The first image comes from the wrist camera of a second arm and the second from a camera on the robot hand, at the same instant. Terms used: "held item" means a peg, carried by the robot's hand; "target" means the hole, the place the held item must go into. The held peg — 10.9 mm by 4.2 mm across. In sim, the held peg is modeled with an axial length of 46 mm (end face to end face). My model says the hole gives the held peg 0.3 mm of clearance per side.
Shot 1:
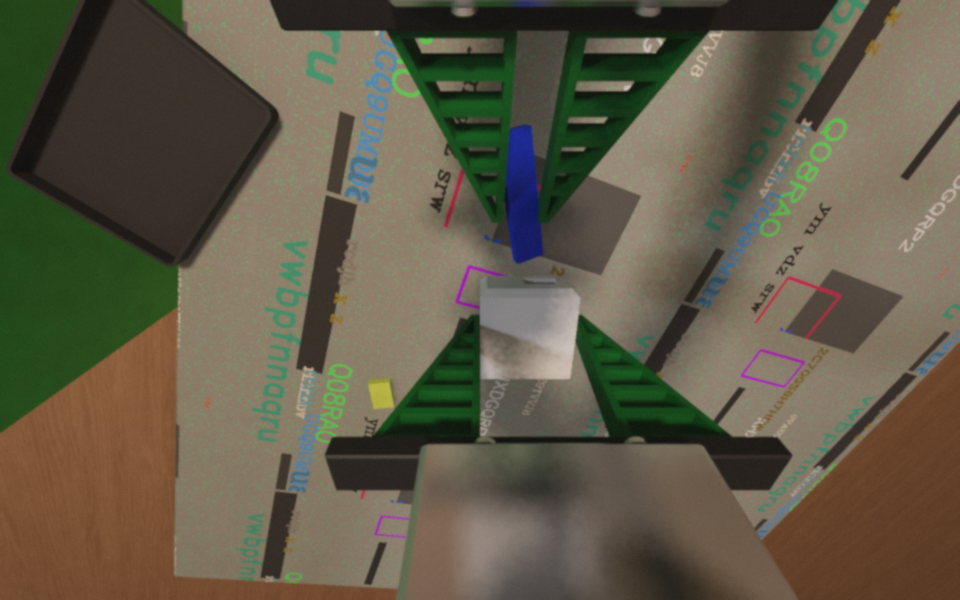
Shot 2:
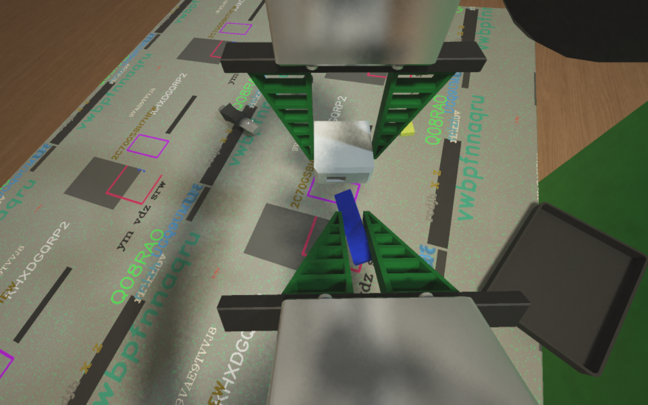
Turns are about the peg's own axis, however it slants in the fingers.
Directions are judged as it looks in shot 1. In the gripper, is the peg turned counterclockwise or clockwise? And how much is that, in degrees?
Counterclockwise, 21 degrees
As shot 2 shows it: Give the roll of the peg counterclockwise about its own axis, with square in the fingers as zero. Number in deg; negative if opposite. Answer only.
21
